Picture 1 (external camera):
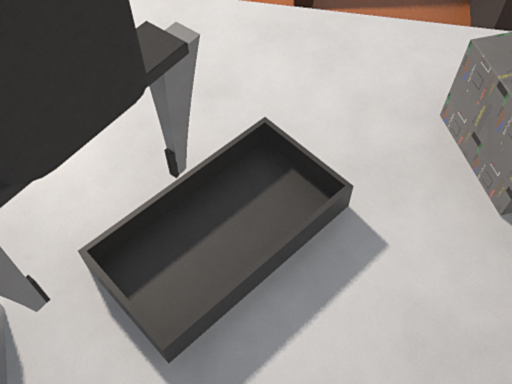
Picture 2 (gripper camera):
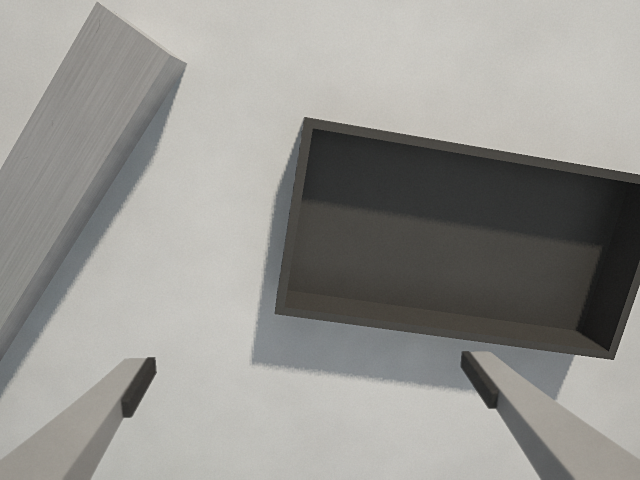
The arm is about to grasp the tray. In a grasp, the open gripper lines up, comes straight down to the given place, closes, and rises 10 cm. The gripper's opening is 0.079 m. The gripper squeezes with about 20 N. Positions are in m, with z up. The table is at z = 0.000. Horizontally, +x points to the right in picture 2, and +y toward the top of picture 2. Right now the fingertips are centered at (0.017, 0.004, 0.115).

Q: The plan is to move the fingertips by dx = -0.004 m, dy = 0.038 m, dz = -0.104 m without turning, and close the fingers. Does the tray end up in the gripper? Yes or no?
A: Yes

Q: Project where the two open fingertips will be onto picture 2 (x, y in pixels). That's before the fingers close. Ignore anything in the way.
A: (206, 171) and (381, 171)

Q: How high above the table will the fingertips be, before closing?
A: 0.010 m

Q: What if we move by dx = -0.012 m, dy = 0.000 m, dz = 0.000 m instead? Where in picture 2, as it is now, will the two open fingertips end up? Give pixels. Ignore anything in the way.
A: (107, 365) and (413, 359)

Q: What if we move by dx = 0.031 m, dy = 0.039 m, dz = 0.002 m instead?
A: (276, 214) and (601, 213)

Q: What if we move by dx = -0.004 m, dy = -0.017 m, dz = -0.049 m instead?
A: (188, 339) and (402, 335)
